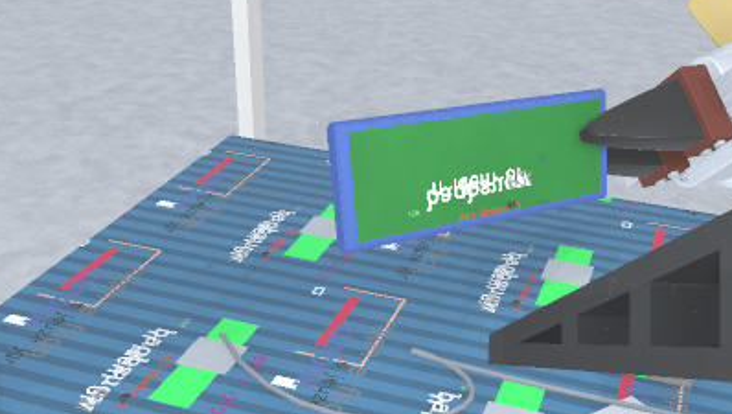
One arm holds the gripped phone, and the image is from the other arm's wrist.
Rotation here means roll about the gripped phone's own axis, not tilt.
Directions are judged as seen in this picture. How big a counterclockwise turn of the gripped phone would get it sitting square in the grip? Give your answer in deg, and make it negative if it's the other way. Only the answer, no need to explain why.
31.0
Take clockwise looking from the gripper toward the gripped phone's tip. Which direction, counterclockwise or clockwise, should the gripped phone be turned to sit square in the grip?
clockwise
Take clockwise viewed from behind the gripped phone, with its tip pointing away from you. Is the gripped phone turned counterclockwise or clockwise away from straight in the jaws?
counterclockwise
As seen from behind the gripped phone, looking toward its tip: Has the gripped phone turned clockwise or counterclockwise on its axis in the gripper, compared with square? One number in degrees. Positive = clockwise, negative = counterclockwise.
-31.0
